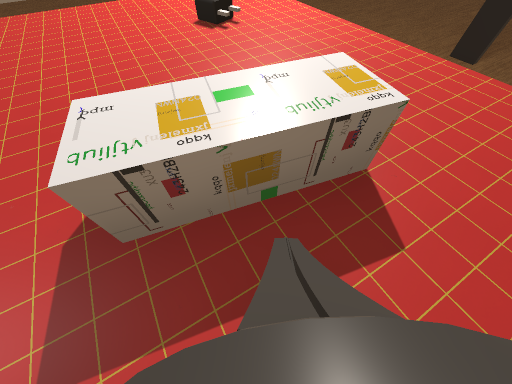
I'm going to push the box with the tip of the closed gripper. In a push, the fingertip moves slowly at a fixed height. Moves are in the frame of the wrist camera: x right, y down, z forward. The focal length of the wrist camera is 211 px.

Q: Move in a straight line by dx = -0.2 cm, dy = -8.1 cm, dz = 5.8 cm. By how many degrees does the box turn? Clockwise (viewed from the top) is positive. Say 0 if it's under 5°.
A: -25
